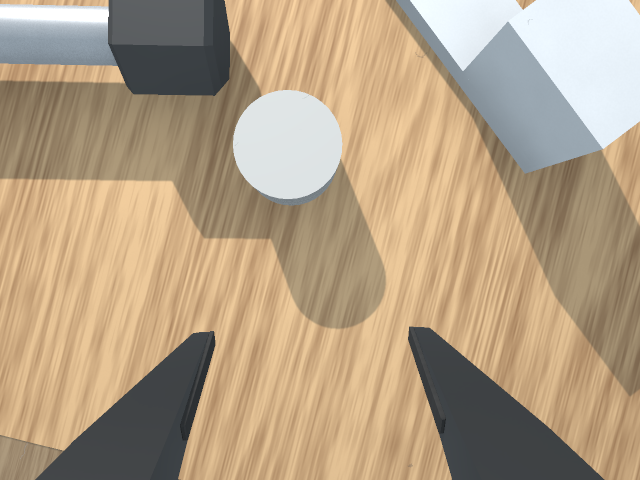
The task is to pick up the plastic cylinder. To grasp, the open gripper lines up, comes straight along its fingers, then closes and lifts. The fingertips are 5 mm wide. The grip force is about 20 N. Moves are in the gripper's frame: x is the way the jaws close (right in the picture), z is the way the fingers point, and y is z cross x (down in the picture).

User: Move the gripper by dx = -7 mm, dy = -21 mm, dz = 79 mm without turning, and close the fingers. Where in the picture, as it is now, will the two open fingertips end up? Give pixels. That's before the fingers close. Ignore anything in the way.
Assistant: (225, 190) and (359, 188)

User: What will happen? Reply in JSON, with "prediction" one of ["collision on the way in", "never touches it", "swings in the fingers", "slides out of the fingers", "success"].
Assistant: {"prediction": "slides out of the fingers"}
